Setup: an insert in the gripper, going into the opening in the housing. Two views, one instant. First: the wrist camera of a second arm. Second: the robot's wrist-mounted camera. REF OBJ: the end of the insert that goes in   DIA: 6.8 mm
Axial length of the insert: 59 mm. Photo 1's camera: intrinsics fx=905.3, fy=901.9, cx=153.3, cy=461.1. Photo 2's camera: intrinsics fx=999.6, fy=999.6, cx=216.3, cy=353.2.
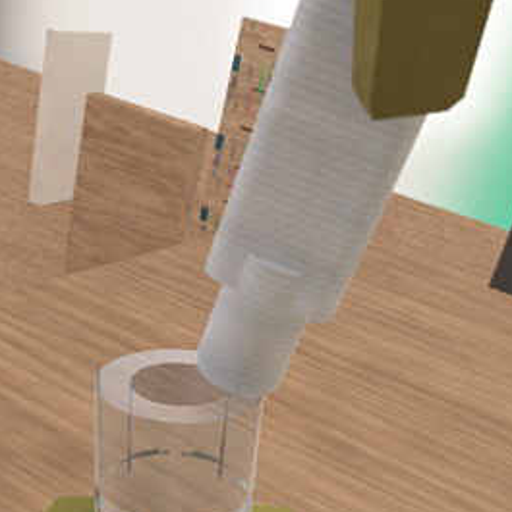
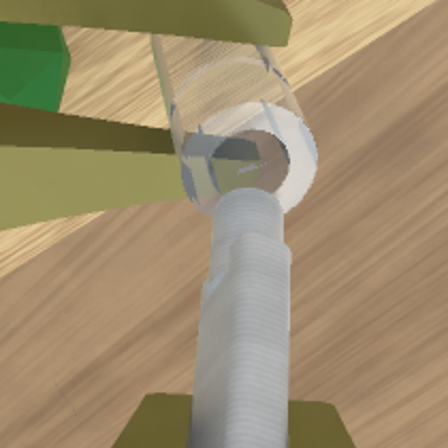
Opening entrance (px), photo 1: [179, 383]
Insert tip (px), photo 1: [236, 371]
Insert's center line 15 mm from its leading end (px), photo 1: [308, 195]
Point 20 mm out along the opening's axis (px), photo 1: [195, 114]
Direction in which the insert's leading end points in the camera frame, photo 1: [-0.27, 0.73, 0.63]
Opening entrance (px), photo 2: [249, 166]
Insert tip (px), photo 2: [248, 212]
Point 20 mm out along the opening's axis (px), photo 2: [291, 289]
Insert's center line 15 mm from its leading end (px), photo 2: [242, 331]
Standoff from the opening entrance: 1 mm
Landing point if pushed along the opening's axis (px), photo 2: [247, 207]
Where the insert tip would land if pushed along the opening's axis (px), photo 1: [235, 382]
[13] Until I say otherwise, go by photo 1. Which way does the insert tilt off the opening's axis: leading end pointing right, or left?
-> Left
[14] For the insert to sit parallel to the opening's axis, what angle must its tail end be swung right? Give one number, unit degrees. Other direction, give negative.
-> -14
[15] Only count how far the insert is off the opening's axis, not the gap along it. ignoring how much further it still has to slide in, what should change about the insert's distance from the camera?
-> make it closer
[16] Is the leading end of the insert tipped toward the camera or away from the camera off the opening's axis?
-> Away
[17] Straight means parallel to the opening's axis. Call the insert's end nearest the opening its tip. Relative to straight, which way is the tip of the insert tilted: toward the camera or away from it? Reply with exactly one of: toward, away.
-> away
